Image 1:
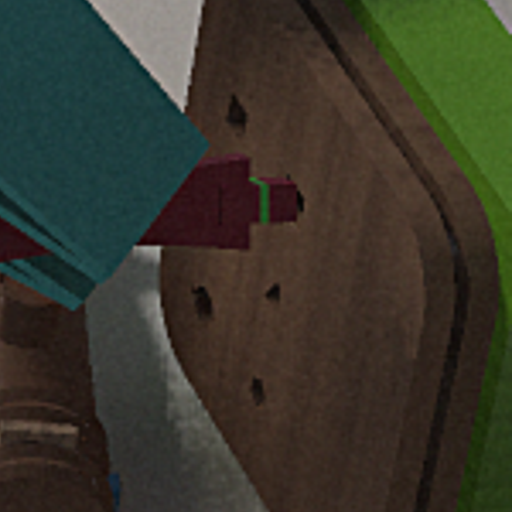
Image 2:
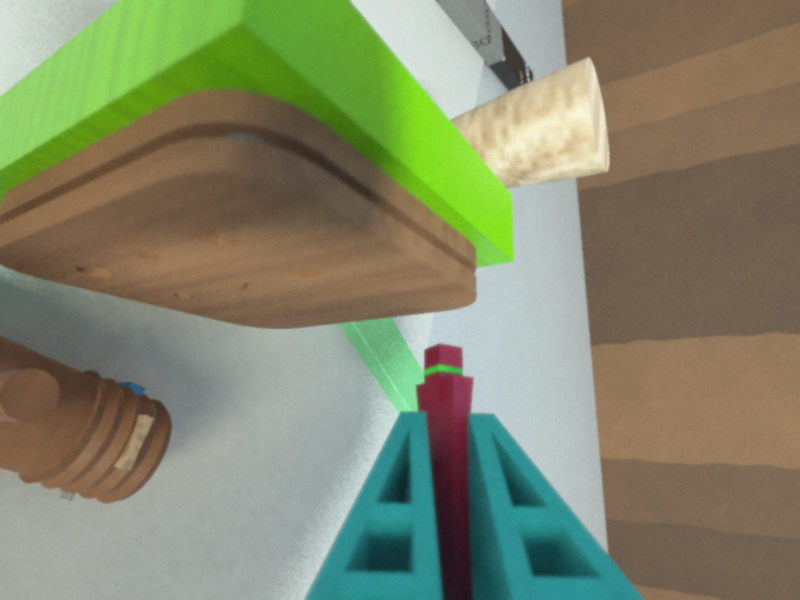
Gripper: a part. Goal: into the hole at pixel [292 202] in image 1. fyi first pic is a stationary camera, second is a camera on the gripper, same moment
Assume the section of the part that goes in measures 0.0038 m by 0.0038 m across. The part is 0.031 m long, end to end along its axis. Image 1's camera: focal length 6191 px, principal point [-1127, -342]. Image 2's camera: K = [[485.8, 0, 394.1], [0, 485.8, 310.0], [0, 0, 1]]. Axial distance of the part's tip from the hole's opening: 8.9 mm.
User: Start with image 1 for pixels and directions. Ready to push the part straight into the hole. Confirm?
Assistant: Not yet. Tilt the part's tail end 6 degrees toward the bottom of the picture, pivoting on its tip. Roll it 29 degrees clockwise, as seen from its tail end. Move the part 20.0 mm further from the camera. Then push it straight in.
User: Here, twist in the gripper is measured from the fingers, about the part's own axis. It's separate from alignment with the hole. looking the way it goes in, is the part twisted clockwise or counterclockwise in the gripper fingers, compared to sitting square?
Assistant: clockwise
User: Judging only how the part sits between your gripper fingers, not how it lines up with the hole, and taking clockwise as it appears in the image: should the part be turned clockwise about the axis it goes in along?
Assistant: No
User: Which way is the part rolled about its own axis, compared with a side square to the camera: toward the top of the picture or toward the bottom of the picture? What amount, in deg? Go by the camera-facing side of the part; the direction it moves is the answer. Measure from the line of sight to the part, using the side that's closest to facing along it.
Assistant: Hard to tell from this view: probably between 17 degrees up and 24 degrees down. A closer look or another angle would help.
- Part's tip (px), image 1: [289, 199]
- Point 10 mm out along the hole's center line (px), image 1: [201, 216]
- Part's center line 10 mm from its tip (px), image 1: [193, 203]
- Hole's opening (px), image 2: [302, 273]
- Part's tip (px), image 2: [443, 348]
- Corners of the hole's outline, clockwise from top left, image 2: [279, 271], [303, 266], [324, 275], [301, 279]
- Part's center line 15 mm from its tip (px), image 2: [443, 460]
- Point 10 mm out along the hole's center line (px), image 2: [297, 346]
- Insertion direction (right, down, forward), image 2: [0.03, -0.97, 0.24]
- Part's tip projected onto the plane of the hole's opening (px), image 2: [443, 286]
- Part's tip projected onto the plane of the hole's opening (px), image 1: [373, 186]
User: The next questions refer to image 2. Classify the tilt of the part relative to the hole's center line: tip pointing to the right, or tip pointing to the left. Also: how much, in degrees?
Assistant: 0 degrees
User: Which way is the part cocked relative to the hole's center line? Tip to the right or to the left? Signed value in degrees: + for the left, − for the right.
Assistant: 0
